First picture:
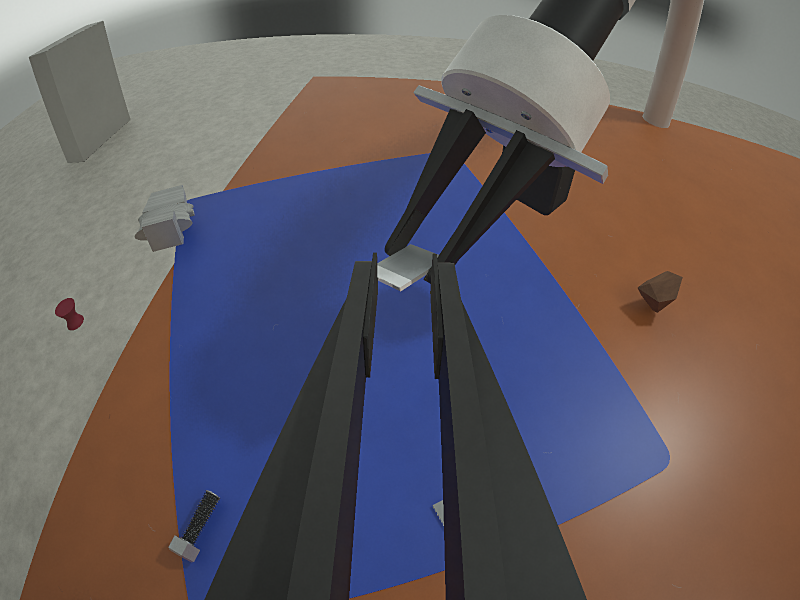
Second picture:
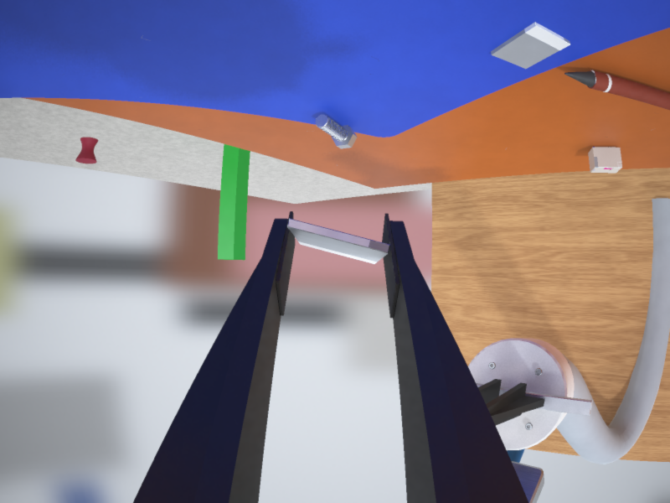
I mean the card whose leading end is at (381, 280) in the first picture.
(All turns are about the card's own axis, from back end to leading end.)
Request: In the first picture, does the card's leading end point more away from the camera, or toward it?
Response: toward

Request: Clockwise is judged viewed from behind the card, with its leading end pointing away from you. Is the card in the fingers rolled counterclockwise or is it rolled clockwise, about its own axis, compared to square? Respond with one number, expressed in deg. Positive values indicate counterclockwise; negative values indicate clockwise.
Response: -14

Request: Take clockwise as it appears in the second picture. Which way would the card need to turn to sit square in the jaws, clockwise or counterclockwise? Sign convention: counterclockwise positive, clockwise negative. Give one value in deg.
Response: 14
